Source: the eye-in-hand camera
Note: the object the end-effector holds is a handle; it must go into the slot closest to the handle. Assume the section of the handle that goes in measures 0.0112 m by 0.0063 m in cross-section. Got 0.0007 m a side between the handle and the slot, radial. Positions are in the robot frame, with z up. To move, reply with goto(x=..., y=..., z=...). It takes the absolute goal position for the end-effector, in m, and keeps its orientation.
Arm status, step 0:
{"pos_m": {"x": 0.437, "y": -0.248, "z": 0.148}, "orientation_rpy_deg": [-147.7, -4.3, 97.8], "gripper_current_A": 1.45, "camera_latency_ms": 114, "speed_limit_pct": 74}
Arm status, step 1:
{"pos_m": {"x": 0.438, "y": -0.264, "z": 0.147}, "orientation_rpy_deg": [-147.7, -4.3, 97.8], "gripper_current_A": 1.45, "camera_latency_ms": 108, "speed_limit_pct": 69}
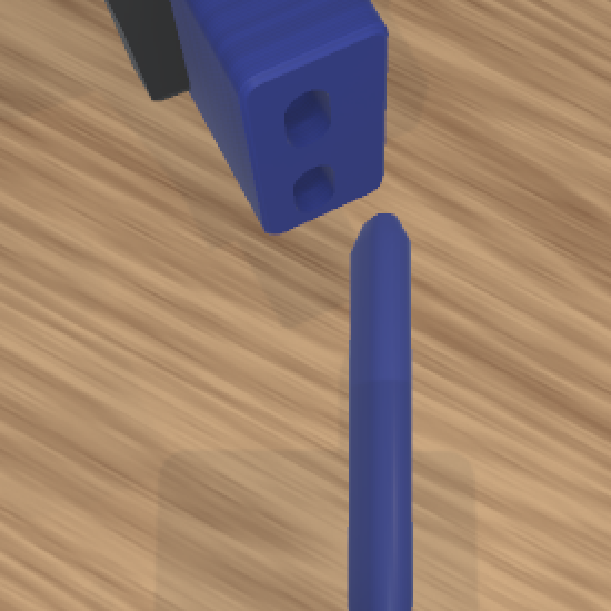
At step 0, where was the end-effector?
{"x": 0.437, "y": -0.248, "z": 0.148}

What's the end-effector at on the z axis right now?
0.147
